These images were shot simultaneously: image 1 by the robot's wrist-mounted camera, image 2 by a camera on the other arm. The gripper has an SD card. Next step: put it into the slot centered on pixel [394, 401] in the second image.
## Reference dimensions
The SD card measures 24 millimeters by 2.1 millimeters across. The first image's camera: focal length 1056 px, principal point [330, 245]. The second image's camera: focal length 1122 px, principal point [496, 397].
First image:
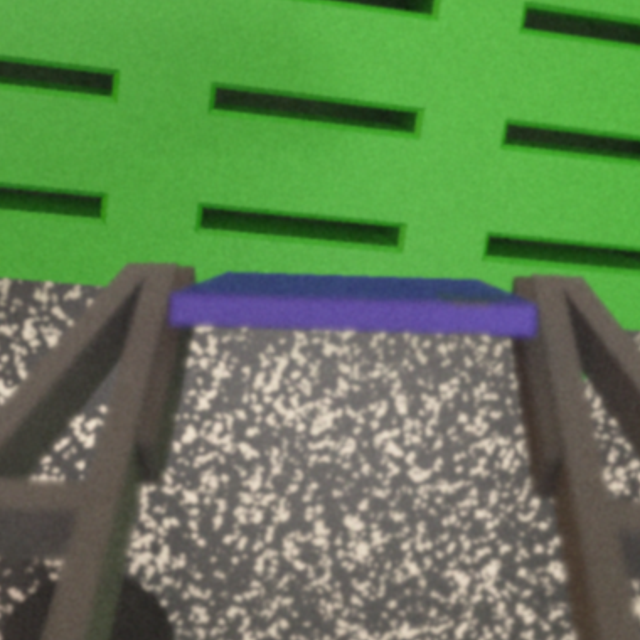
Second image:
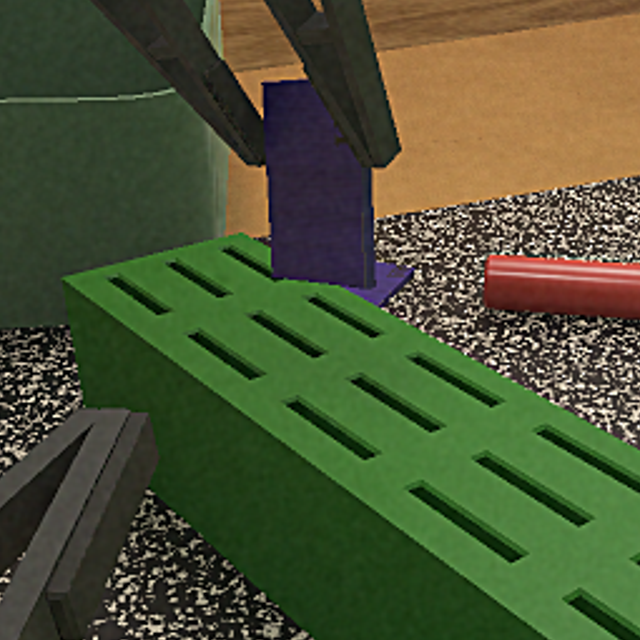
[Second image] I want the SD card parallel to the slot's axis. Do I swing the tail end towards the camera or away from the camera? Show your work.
If it were straight, the SD card would be seen about 66° from end-on
It's seen about 83° from end-on
Its tail end leans 83 - 66 = 17° away from the camera, so its leading end points towards the camera
Final answer: Towards
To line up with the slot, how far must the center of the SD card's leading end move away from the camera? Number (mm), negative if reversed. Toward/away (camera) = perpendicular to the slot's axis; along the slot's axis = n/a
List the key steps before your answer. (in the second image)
Leading end at [322, 282], slot at [394, 401]
Gap along the axis ≈ 27.5 mm
Pushed straight in, it lands at [329, 427]
Its miss has a component of 23.8 px towards the camera
Scale that way ≈ 2.81 px/mm
Offset = 23.8 / 2.81 = 8.5 mm
Final answer: 8.5
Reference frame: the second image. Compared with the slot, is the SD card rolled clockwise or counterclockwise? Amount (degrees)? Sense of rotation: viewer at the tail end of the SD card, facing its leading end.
5 degrees counterclockwise
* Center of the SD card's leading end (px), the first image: [353, 286]
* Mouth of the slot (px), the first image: [318, 111]
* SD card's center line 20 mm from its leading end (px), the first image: [352, 301]
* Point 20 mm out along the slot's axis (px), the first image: [354, 128]
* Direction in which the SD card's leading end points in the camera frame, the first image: [0.02, -0.02, 1.00]
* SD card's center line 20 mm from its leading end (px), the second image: [316, 157]
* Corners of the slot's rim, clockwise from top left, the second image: [348, 378], [360, 374], [442, 425], [431, 430]
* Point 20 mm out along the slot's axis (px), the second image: [392, 301]
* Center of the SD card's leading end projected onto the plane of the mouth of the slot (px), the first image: [304, 230]
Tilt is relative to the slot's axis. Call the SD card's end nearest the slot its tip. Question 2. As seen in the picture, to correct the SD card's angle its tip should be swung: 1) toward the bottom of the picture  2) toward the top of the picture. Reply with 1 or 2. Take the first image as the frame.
2
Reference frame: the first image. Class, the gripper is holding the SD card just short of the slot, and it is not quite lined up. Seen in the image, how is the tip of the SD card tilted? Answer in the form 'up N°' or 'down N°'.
down 11°
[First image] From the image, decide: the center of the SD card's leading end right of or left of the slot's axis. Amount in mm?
1.7 mm left
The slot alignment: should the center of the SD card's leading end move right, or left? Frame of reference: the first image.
Right
